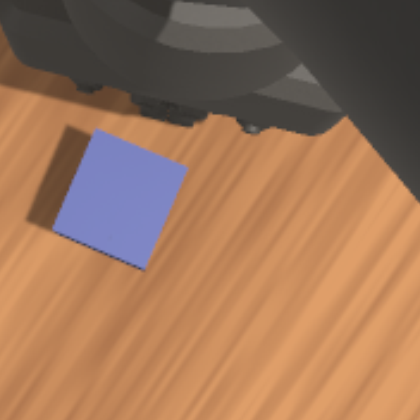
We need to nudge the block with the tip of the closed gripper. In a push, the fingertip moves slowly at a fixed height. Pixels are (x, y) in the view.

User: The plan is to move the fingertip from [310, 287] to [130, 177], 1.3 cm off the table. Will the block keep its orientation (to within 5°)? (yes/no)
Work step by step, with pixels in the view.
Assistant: In the view, it goes mostly left.
The center of mass is at [120, 201].
The push's line passes above the center of mass.
Pushing left, above the center of mass, turns it counterclockwise.
Answer: no
